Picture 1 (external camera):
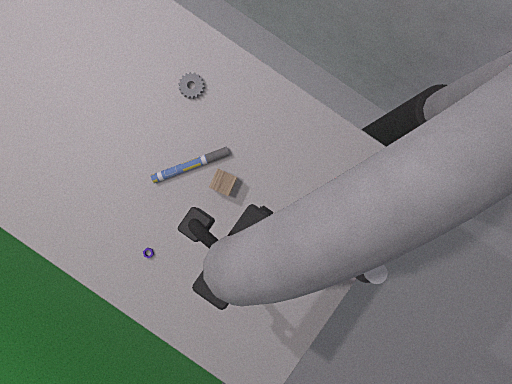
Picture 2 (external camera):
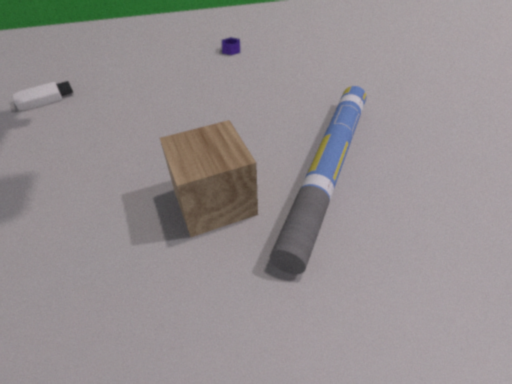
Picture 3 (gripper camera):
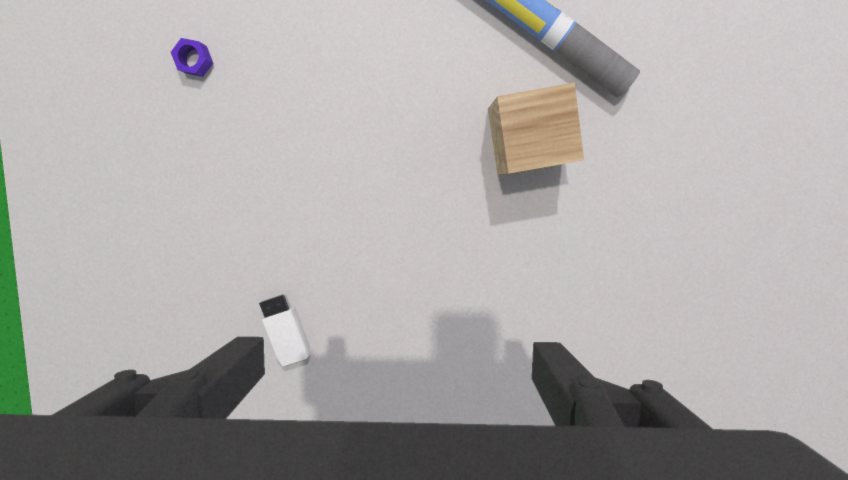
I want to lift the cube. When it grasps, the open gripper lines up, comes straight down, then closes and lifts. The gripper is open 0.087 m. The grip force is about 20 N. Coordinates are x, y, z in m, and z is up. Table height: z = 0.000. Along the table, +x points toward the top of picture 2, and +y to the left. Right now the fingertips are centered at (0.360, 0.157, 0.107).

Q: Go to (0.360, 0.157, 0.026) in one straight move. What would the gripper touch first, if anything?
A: Nothing
